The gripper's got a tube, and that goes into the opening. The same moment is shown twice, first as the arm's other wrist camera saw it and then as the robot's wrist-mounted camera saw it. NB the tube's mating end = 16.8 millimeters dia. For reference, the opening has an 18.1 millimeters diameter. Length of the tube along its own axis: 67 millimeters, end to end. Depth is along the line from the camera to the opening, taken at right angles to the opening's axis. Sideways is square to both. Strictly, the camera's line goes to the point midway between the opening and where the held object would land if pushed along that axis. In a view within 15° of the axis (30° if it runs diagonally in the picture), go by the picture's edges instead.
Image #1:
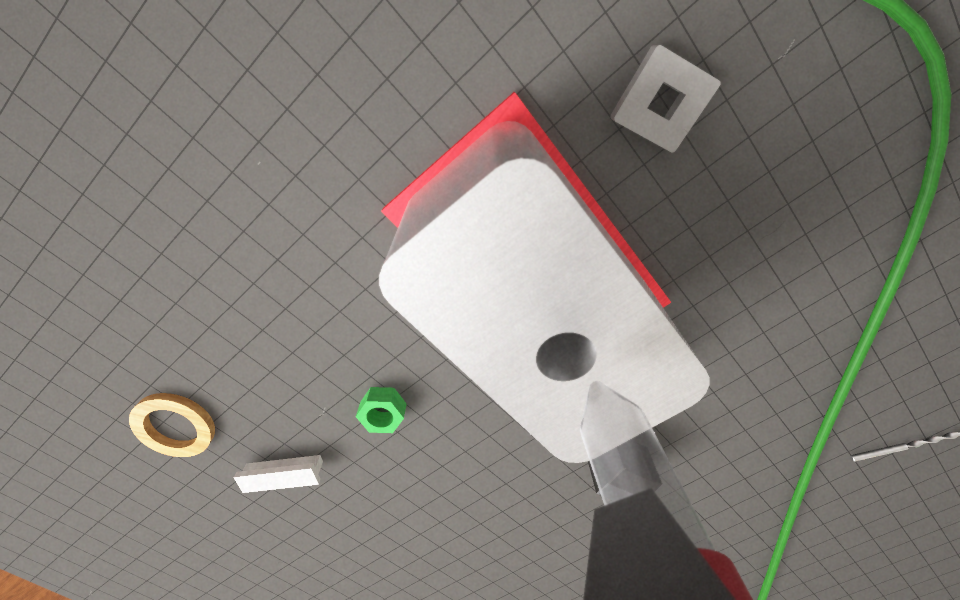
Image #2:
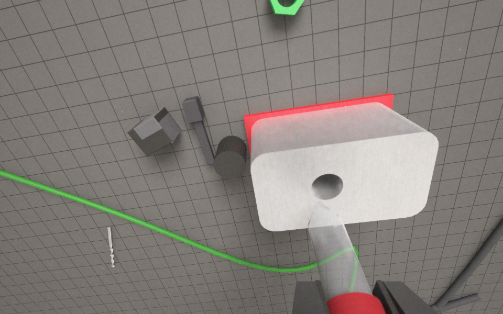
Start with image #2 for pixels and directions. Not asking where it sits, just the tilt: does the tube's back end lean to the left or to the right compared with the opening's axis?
left
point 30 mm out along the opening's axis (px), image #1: (587, 432)

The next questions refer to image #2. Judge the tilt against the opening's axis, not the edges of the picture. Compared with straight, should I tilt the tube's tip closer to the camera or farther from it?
Farther from the camera.

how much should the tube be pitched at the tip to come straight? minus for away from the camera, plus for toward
-1.8°

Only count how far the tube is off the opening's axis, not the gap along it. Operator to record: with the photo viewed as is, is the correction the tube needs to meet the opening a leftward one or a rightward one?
Rightward
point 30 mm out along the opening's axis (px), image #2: (344, 224)
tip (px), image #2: (318, 204)
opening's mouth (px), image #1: (566, 357)
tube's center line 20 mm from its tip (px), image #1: (618, 439)
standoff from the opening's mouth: 9.4 mm
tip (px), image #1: (596, 386)
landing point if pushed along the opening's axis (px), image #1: (589, 366)
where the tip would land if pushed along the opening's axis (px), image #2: (314, 193)

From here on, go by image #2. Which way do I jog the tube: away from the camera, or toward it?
toward

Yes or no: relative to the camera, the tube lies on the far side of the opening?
Yes
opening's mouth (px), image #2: (327, 187)

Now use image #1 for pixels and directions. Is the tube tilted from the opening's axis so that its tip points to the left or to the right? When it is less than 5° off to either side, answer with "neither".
neither

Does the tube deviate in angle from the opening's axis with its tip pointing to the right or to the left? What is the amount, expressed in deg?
2.8° left
